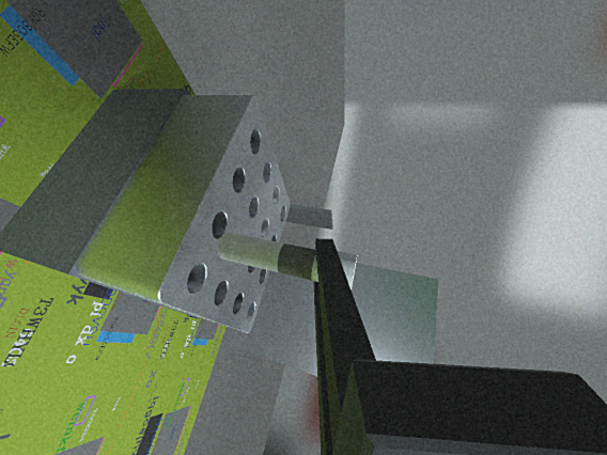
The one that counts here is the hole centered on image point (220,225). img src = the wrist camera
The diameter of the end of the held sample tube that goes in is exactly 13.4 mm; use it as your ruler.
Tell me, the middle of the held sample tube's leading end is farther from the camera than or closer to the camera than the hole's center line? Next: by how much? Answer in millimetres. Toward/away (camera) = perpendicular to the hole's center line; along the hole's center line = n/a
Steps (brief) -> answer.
Tip at (224, 245), hole at (220, 225)
Gap along the axis ≈ 11.2 mm
Pushed straight in, it lands at (205, 241)
Its miss has a component of 11.3 px closer to the camera
Scale that way ≈ 1.01 px/mm
Offset = 11.3 / 1.01 = 11.2 mm
Answer: closer, 11.2 mm
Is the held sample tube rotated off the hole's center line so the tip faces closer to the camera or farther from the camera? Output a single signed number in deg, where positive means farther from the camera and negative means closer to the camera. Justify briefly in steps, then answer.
If it were straight, the held sample tube would be seen about 61° from end-on
It's seen about 61° from end-on
Its back end leans 61 - 61 = 0°
Answer: 0
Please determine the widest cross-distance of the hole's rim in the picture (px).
28 px
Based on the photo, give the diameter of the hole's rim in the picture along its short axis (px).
14 px
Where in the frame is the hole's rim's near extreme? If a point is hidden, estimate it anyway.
(213, 223)
